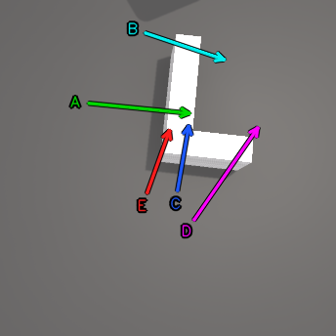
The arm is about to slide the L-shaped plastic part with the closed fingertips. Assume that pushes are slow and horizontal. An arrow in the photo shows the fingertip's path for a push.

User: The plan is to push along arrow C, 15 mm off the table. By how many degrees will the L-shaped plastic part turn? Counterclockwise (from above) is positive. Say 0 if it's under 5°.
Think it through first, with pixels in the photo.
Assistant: The push goes from [177, 190] to [188, 126].
In the photo, it goes mostly up.
The center of mass is at [191, 117].
The push's line passes through the center of mass.
Pushing up, through the center of mass, slides it with almost no turn.
Answer: 0
